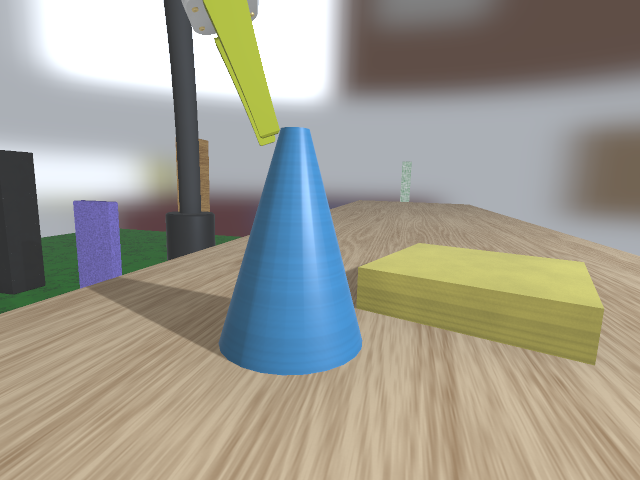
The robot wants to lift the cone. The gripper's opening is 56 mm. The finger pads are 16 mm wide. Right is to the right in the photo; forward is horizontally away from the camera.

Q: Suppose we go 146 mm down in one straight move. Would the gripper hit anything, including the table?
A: Yes
